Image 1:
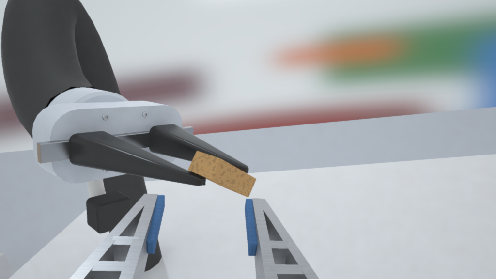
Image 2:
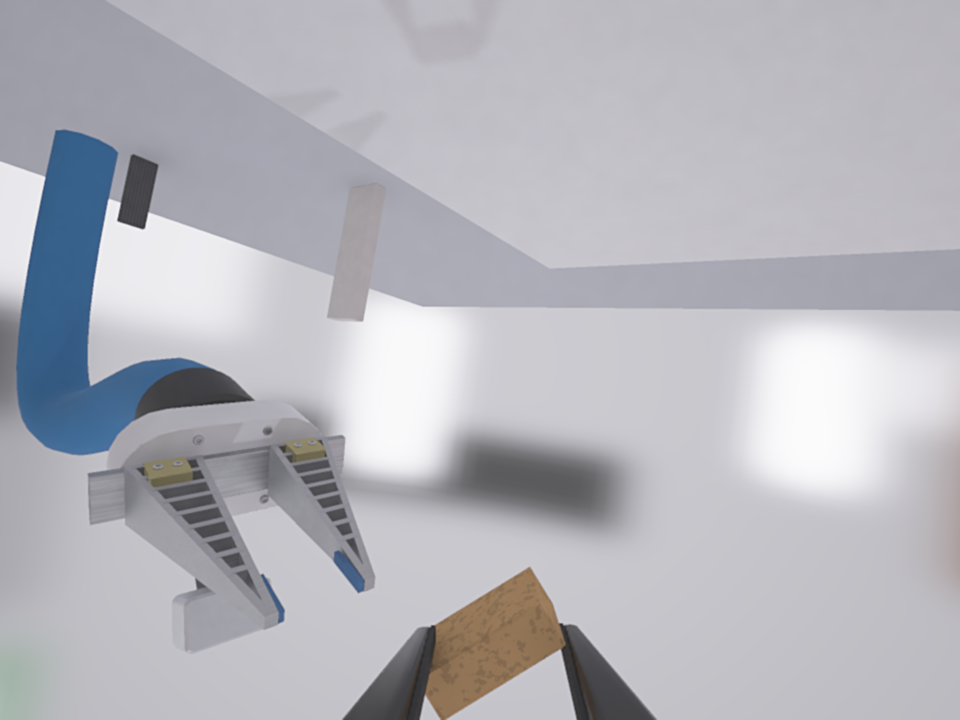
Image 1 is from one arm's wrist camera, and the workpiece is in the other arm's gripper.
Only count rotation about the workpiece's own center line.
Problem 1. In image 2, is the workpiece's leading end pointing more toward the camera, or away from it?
away
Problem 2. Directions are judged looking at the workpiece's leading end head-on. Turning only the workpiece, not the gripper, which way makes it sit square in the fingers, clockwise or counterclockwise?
counterclockwise
